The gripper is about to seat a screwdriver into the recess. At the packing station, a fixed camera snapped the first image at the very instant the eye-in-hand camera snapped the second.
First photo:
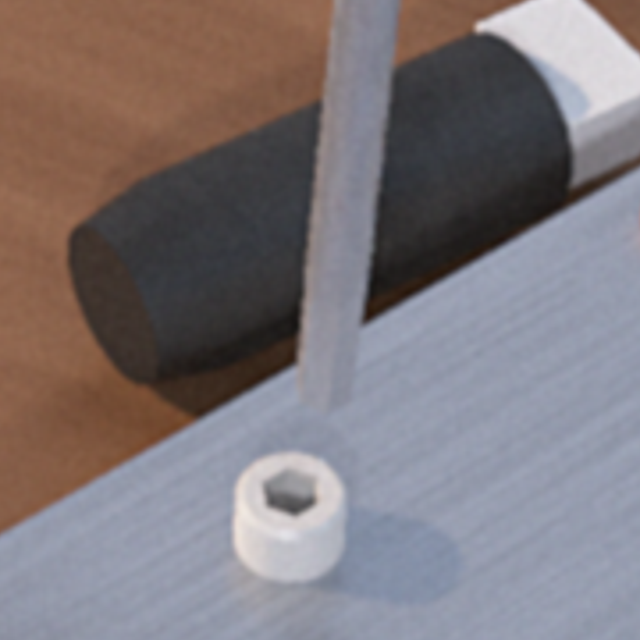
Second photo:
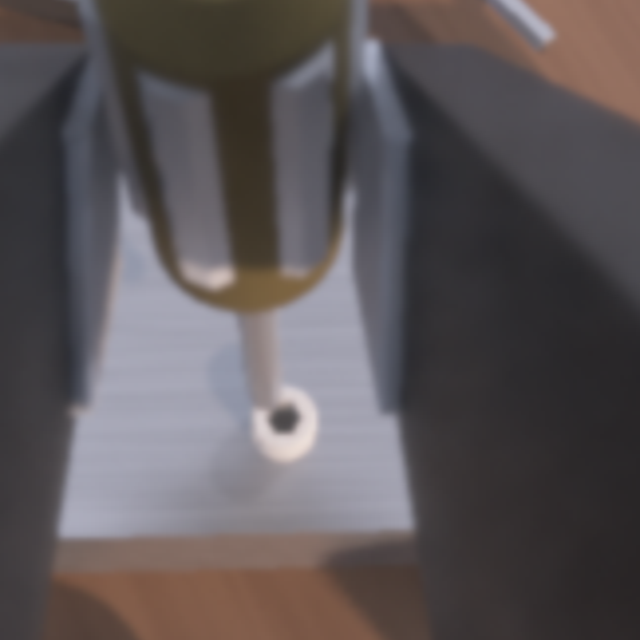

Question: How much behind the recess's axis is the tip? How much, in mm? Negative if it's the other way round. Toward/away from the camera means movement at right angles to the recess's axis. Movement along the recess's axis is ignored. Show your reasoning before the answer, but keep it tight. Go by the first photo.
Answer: The first photo: tip at (323, 393), recess at (292, 491)
The second photo: tip at (265, 395), recess at (283, 417)
Let g be the gap along the axis, d the offset away from the first photo's camera, and s the offset to the right in the first photo
s ≈ 1.6 mm
In the first photo it looks 6.0 mm out along the axis: 0.64 g + 0.77 d = 6.0
In the second photo it looks 2.1 mm out along the axis: 0.25 g - 0.79 d + 0.56 s = 2.1
Solving: g = 8.1 mm, d = 1.0 mm
Answer: 1.0
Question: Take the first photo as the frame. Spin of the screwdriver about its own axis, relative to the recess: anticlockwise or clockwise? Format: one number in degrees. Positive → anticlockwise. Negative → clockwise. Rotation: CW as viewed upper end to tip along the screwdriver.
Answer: -1
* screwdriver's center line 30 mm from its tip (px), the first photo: (362, 41)
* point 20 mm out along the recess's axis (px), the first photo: (302, 272)
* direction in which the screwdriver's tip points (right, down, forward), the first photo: [-0.08, 0.78, 0.62]
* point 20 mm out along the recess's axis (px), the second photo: (286, 363)
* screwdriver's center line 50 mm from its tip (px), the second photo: (245, 203)
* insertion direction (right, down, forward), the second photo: [0.01, 0.46, 0.89]
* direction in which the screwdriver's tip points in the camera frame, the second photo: [0.04, 0.48, 0.88]
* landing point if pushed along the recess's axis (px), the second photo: (265, 415)
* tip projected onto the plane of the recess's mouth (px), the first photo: (318, 479)
